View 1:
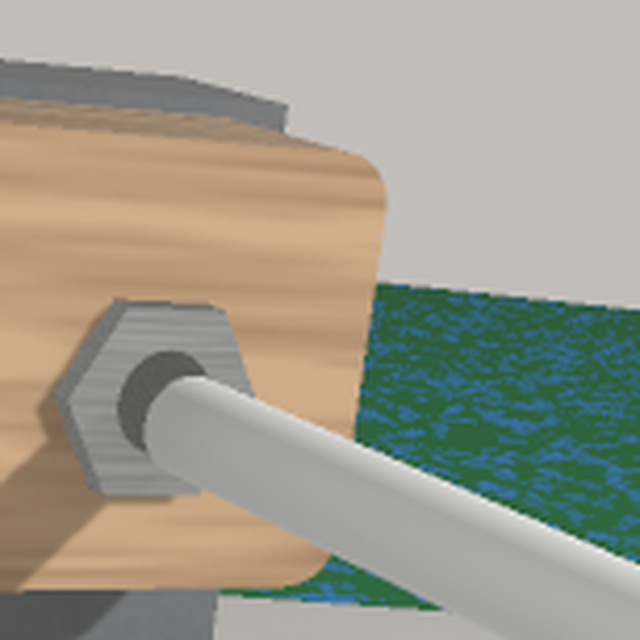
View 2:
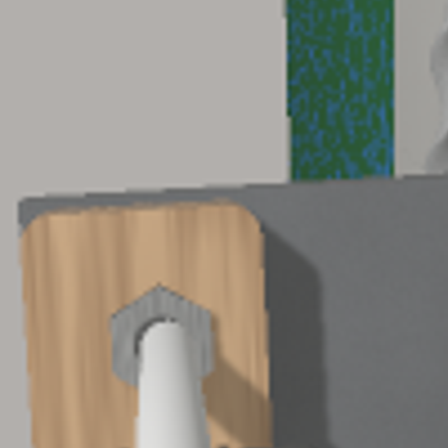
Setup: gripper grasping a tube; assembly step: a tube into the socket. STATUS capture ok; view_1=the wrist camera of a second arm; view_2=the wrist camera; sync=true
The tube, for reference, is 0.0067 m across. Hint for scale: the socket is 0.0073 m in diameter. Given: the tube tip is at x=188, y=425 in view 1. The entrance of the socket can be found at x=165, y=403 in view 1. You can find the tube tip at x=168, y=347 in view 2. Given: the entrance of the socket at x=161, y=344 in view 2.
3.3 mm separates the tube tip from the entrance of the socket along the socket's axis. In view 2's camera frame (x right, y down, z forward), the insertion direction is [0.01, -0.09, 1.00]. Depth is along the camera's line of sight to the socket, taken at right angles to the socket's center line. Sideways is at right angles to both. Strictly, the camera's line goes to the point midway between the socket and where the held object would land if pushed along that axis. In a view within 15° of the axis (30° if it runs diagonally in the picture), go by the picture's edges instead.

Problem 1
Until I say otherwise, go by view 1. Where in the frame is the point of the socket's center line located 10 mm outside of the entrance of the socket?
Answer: x=243, y=438
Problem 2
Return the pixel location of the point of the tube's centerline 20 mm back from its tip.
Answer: x=353, y=502
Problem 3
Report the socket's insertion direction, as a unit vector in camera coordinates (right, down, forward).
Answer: [-0.54, -0.24, 0.81]
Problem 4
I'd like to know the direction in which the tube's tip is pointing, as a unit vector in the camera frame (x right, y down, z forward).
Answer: [-0.53, -0.24, 0.82]
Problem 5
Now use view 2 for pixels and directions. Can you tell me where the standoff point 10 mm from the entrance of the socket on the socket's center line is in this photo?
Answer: x=162, y=355
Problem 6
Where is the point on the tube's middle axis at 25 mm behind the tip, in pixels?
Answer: x=169, y=380
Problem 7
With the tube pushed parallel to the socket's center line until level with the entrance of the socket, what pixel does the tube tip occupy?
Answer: x=167, y=344
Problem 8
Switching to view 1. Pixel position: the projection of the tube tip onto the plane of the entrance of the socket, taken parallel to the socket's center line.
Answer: x=163, y=414
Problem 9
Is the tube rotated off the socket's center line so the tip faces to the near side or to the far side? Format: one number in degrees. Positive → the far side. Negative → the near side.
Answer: 1
